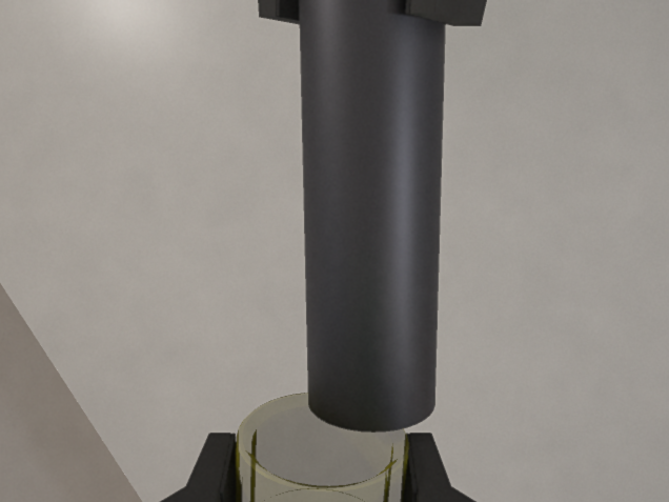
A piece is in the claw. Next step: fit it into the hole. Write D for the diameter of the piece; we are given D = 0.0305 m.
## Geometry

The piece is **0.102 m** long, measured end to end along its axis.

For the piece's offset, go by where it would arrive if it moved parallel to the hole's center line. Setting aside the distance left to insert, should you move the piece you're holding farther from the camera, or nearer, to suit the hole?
Nearer
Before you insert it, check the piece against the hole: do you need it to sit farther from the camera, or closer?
Closer
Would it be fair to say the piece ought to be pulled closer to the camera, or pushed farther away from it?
pulled
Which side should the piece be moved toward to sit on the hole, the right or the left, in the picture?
left
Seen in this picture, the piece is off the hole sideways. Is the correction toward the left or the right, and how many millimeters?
Toward the left, 10.4 mm
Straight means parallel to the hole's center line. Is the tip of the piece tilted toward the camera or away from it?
toward
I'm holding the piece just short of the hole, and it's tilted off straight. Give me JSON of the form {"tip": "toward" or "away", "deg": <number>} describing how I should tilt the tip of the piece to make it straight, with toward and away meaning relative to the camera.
{"tip": "away", "deg": 2.9}
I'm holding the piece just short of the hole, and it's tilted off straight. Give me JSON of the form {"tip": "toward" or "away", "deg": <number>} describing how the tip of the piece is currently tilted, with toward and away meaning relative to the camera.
{"tip": "toward", "deg": 2.9}
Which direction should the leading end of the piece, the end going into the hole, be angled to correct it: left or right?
left
